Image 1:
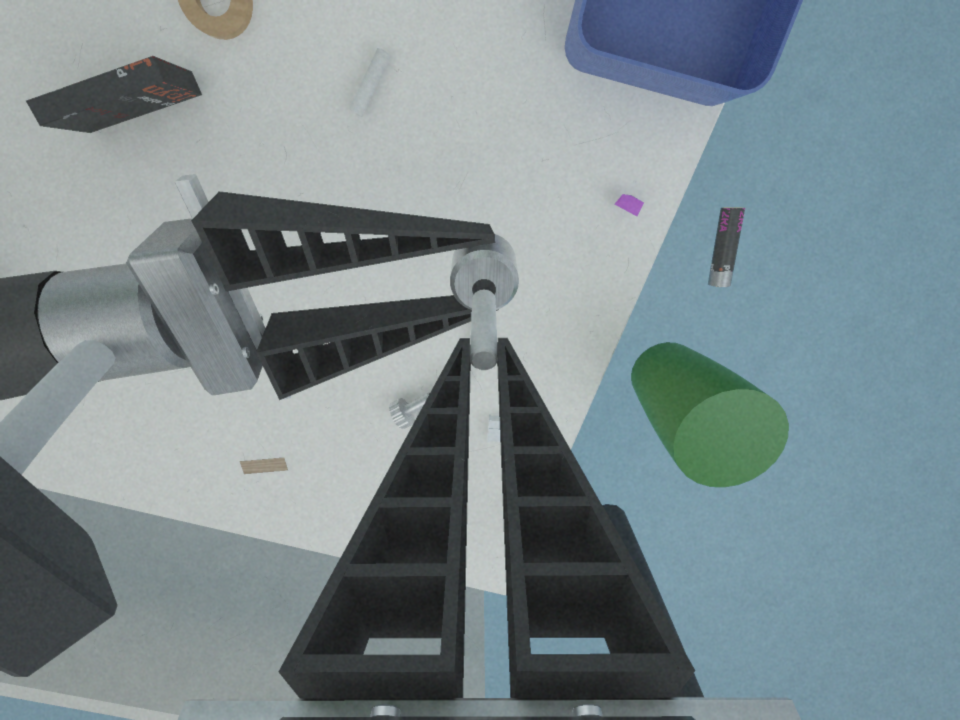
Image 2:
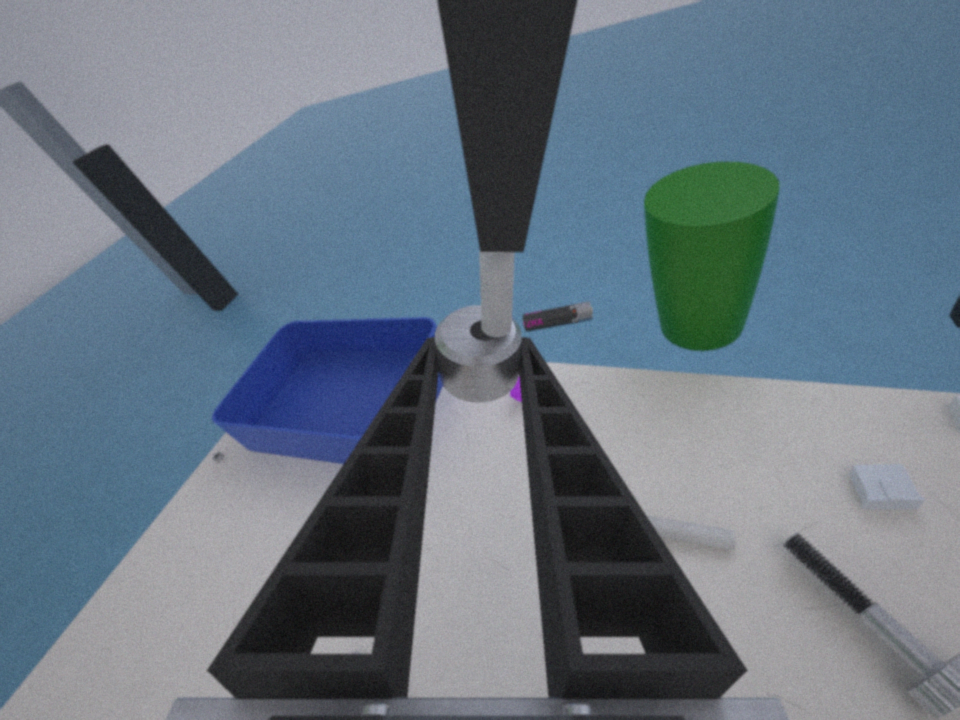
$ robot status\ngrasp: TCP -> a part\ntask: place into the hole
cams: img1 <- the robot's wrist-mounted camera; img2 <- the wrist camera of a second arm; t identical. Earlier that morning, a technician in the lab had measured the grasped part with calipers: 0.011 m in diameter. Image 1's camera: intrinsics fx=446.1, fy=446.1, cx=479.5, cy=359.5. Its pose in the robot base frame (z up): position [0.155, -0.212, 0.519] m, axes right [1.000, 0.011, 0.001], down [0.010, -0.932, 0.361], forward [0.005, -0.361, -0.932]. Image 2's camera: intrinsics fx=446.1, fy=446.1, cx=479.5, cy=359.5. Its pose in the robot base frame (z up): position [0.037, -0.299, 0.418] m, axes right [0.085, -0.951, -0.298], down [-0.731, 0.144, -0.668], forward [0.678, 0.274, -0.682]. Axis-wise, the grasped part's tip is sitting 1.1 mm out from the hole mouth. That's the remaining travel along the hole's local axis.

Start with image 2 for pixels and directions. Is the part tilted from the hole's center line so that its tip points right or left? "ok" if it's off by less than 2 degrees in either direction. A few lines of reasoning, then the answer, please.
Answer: Tip at (496, 328)
30 mm back along its center line: (496, 260)
If it were straight, that would be at (497, 259)
The difference has a component of 0.9 px left
At about 3.12 px/mm, that's 0.9 / 3.12 = 0.3 mm
Its rear end leans asin(0.3 / 30) = 1° that way, so its tip points right
Answer: ok

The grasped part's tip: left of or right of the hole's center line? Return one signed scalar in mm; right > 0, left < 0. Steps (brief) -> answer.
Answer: Tip at (496, 328), hole at (484, 330)
Gap along the axis ≈ 1.1 mm
Pushed straight in, it lands at (496, 330)
Its miss has a component of 11.8 px right
Scale that way ≈ 2.69 px/mm
Offset = 11.8 / 2.69 = 4.4 mm
Answer: 4.4
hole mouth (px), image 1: (484, 289)
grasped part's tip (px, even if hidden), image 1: (483, 299)
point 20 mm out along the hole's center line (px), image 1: (484, 312)
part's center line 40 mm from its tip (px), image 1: (483, 348)
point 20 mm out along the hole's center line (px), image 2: (484, 287)
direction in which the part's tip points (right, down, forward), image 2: [0.02, 0.68, 0.74]
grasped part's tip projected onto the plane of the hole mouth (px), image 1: (483, 297)
